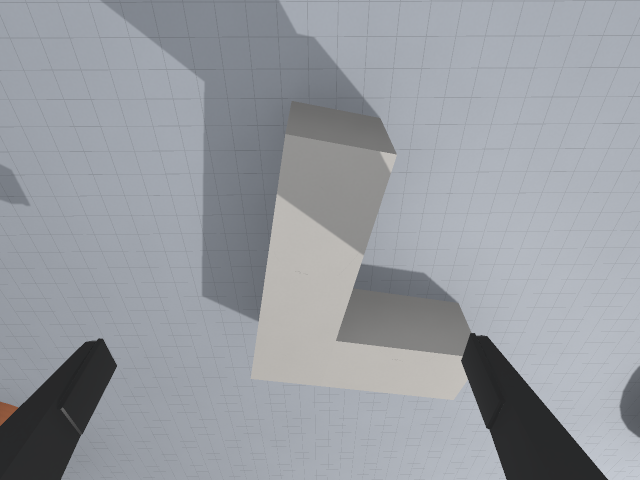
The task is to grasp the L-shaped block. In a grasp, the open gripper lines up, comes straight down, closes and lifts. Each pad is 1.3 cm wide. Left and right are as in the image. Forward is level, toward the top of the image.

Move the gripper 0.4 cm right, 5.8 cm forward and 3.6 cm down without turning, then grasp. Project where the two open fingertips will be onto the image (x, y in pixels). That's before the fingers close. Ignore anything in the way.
[114, 126] and [483, 121]

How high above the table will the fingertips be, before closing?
1.1 cm

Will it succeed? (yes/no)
yes

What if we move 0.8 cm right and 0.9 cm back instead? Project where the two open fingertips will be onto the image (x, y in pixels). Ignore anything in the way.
[146, 368] and [484, 363]

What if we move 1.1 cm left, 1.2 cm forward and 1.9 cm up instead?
[15, 385] and [459, 378]

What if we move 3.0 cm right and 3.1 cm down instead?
[227, 282] and [516, 278]

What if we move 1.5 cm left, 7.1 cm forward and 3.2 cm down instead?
[22, 81] and [431, 76]

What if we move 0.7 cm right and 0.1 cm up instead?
[132, 355] and [490, 350]

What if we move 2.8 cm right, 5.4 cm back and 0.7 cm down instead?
[231, 421] and [498, 417]

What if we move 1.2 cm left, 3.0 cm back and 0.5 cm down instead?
[110, 393] and [408, 389]
